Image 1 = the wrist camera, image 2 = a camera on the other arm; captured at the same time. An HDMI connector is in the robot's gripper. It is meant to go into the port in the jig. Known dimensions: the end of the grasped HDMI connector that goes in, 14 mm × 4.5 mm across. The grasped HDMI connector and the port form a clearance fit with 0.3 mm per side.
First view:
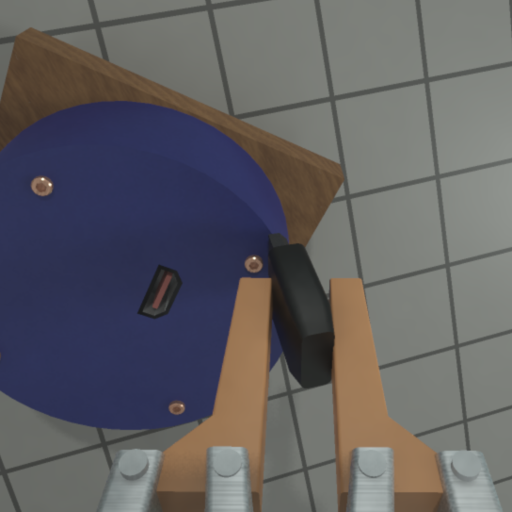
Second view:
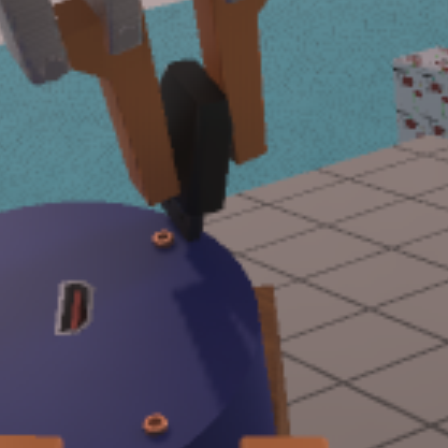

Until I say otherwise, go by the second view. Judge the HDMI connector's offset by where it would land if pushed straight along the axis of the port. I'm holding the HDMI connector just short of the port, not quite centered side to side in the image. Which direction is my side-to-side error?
Rightward.
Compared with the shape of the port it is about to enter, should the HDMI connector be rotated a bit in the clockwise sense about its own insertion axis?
Yes
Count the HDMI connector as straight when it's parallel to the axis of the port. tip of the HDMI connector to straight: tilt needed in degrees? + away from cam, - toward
-2°
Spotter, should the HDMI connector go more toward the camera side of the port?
Yes
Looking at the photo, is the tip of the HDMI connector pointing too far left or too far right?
It's pointing too far left.
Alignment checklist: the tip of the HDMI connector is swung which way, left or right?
left
